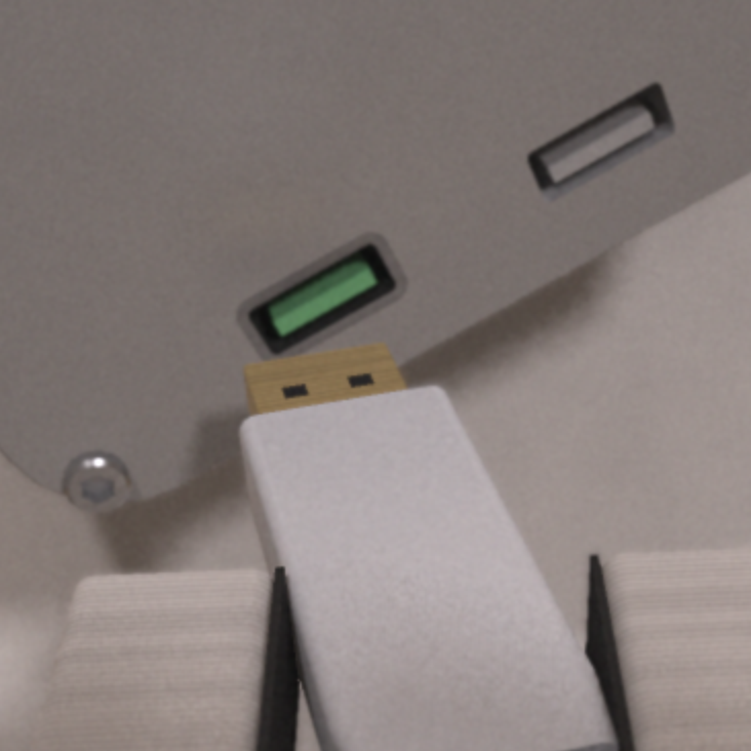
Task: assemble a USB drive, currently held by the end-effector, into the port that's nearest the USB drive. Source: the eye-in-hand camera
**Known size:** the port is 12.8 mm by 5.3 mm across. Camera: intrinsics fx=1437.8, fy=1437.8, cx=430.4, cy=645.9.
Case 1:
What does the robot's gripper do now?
Swing the USB drive's back end 2° away from the viewer, pivoting on its leading end. Twist it 23° anticlockwise, as seen from its back end. Shift the USB drive 2.7 mm to the right. Then slide it straight in.
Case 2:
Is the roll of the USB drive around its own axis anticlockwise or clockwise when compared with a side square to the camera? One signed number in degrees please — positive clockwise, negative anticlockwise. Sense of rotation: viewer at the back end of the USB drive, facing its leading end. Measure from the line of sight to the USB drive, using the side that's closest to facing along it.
14
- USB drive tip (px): (316, 376)
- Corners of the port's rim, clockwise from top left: (244, 312), (373, 240), (399, 287), (273, 357)
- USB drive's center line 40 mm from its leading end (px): (441, 685)
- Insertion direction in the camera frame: [-0.24, -0.66, 0.72]
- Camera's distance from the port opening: 13.0 cm
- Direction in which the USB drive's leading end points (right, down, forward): [-0.25, -0.62, 0.74]
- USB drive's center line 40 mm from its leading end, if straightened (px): (433, 707)
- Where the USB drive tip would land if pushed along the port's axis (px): (294, 314)
